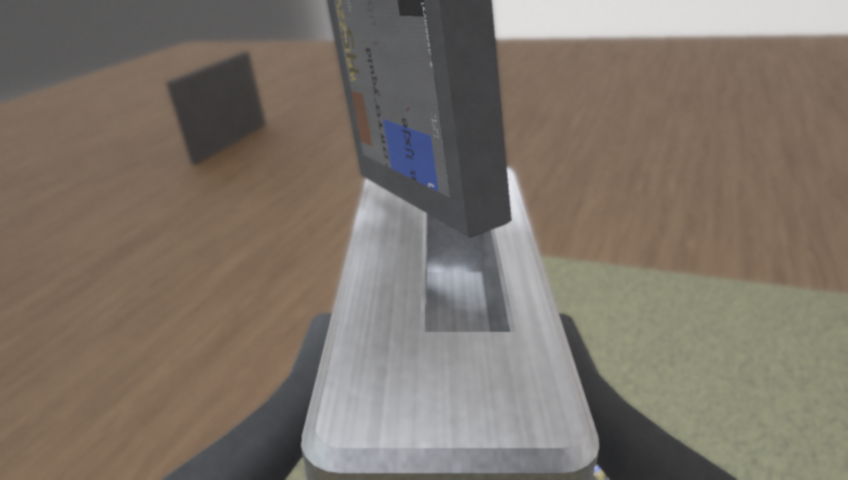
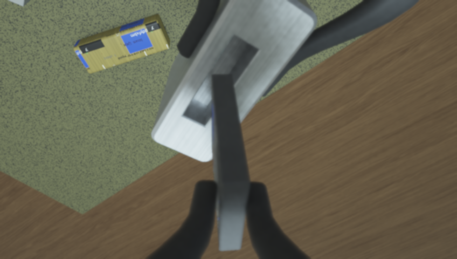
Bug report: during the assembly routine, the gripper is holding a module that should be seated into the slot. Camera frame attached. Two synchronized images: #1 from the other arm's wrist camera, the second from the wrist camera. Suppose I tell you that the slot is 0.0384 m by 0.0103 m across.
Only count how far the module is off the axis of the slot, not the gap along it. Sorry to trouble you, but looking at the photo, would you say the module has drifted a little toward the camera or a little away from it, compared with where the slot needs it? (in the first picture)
away
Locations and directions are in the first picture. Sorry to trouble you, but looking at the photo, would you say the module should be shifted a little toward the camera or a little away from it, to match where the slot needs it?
toward
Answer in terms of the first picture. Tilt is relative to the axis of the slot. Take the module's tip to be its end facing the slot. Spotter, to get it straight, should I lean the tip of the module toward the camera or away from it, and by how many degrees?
Away from the camera, 3°
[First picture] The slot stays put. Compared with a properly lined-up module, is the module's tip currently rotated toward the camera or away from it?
The tip is rotated 3° toward the camera.
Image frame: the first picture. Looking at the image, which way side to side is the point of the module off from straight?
Right
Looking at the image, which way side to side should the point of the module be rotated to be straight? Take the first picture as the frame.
Left
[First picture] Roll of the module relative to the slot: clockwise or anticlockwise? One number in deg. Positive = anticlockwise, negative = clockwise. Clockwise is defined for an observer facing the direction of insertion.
+30
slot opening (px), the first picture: (460, 250)
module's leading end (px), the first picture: (426, 198)
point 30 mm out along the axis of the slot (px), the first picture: (466, 39)
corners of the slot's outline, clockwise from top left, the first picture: (426, 196), (485, 196), (510, 329), (424, 329)
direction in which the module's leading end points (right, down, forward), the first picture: [0.14, 0.90, 0.42]
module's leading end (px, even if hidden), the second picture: (220, 112)
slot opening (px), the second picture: (218, 85)
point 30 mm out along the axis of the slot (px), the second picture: (216, 136)
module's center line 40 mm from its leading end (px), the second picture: (231, 205)
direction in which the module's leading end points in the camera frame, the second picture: [-0.10, -0.70, 0.71]
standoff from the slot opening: 5.4 mm
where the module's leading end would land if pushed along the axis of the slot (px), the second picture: (220, 104)
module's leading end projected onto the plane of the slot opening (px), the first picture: (426, 229)
